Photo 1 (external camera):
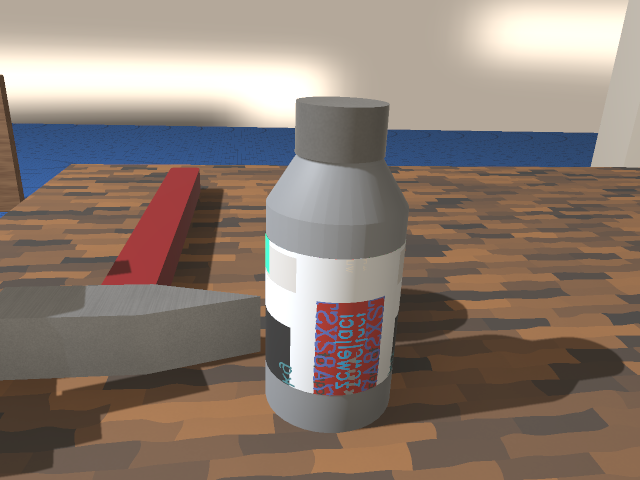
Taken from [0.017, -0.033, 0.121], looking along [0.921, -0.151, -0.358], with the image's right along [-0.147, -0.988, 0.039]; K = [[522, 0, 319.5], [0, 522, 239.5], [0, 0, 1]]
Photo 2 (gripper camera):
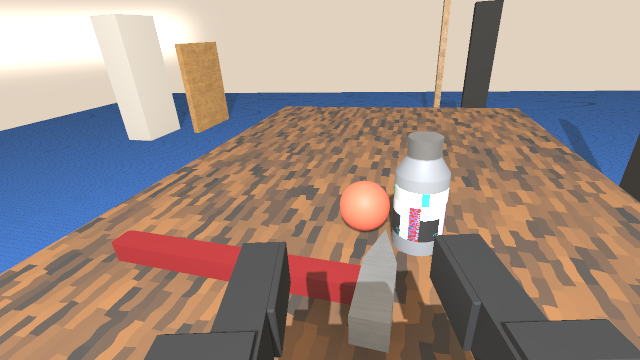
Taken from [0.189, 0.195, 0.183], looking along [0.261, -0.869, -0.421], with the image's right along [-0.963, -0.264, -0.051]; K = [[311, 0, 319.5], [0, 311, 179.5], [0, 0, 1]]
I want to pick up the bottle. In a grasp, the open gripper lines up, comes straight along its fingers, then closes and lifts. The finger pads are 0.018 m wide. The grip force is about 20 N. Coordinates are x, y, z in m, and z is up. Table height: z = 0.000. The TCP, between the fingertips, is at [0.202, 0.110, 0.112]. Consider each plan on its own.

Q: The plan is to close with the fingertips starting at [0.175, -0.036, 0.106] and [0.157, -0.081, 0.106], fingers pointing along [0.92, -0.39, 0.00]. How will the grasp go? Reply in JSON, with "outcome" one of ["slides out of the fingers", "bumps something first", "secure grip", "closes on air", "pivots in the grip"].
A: {"outcome": "slides out of the fingers"}

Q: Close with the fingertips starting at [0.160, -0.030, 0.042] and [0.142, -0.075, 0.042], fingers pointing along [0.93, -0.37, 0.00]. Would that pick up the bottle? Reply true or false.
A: false

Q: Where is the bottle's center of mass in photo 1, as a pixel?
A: [333, 279]
